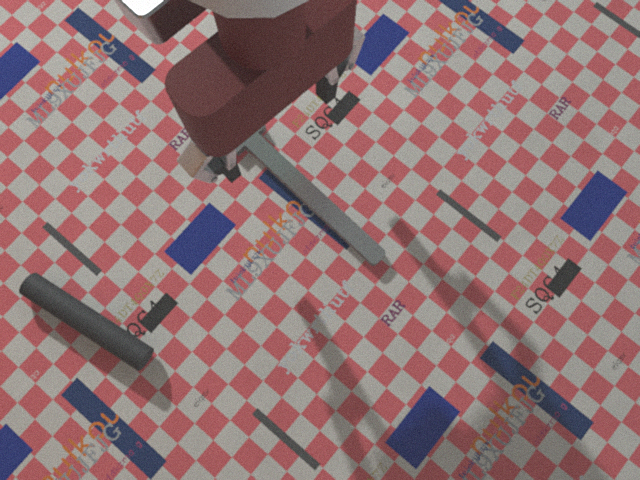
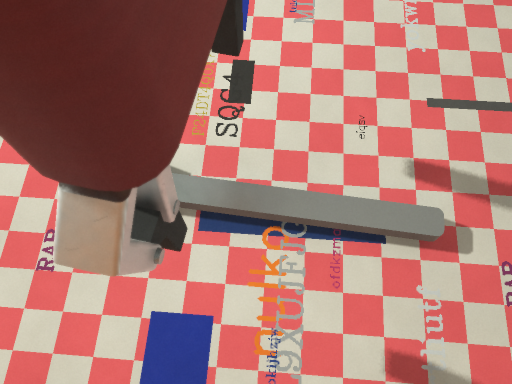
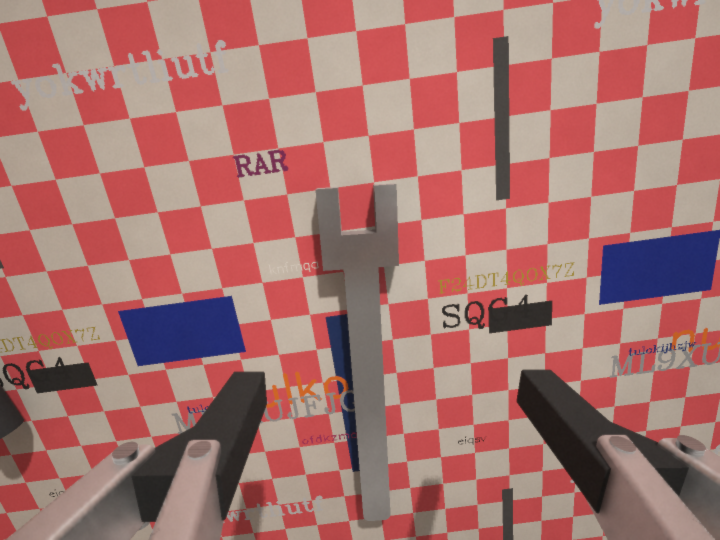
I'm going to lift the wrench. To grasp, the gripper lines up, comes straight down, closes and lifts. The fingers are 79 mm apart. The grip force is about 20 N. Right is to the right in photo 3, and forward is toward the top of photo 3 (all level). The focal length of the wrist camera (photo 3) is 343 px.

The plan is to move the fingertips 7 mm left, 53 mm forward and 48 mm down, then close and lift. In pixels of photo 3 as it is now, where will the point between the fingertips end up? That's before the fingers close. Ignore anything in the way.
(365, 202)

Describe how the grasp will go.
It's held firmly, and lifts cleanly.

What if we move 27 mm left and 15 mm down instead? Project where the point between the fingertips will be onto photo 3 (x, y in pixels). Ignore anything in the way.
(311, 363)

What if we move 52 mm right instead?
(558, 384)
